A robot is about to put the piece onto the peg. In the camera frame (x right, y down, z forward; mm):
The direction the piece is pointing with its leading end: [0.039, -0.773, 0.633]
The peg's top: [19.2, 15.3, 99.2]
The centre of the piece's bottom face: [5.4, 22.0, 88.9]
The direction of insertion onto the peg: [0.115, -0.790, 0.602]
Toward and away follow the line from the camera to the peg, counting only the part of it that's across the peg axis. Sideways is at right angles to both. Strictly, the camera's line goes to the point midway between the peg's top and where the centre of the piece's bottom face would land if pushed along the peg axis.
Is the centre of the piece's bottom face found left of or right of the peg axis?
left
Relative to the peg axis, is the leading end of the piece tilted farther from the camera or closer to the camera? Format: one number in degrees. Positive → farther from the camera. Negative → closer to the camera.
2
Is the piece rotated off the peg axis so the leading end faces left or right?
left
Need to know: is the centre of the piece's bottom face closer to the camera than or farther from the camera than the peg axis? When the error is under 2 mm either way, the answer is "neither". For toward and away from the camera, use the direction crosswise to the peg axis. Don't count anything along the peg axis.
closer
